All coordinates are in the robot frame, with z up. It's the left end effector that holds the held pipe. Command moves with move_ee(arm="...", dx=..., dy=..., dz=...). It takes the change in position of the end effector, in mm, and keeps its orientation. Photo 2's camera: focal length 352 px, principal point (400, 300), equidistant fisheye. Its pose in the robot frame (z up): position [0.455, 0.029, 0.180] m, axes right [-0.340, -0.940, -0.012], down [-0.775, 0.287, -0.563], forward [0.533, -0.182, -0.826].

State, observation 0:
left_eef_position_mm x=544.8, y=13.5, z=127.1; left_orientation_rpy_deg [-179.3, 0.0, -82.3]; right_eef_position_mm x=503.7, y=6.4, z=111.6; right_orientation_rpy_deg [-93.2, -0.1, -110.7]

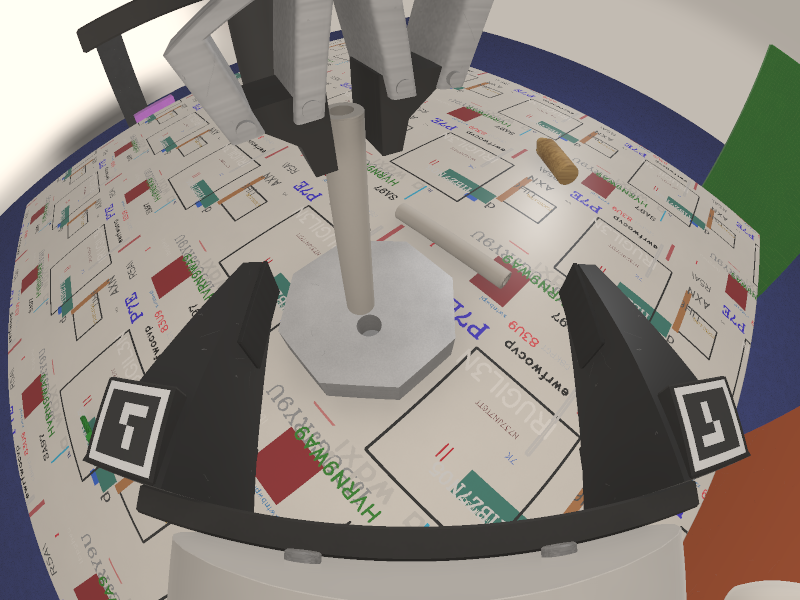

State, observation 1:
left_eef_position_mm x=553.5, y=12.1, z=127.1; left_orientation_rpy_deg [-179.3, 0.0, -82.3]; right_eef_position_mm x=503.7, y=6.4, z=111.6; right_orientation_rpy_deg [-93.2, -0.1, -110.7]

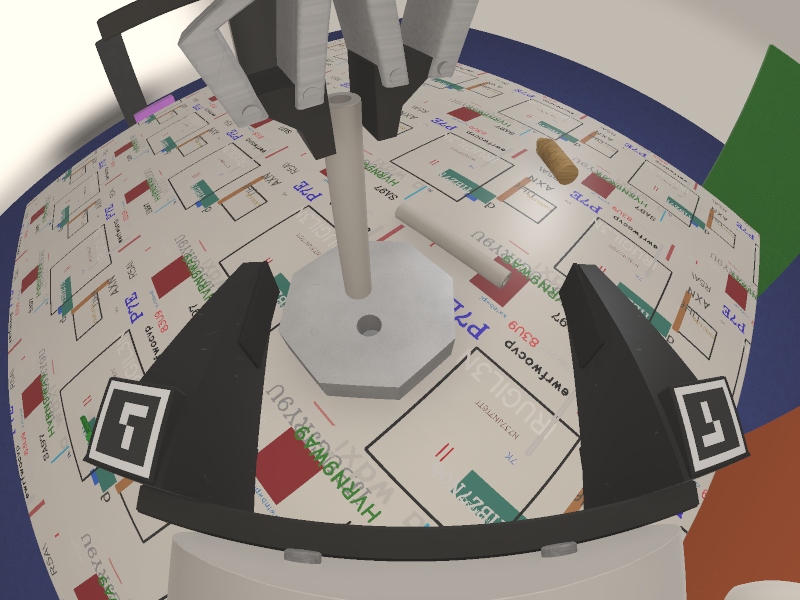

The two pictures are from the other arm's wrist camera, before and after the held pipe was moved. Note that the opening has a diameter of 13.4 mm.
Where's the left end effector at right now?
x=553.5, y=12.1, z=127.1
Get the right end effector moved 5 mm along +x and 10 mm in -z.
move_ee(arm="right", dx=5.0, dy=0.0, dz=-10.0)
